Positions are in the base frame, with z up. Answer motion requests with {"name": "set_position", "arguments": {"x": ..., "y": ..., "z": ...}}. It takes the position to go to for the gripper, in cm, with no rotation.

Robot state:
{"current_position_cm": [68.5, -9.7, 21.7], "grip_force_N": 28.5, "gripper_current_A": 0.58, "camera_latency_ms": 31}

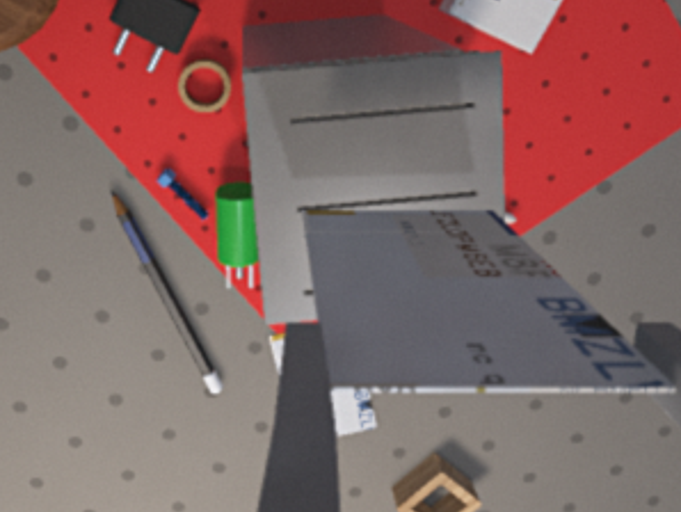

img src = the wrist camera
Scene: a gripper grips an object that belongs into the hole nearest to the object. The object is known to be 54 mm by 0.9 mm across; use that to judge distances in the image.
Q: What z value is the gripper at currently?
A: 21.7
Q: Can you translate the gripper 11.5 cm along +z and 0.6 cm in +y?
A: {"name": "set_position", "arguments": {"x": 68.5, "y": -9.1, "z": 33.2}}
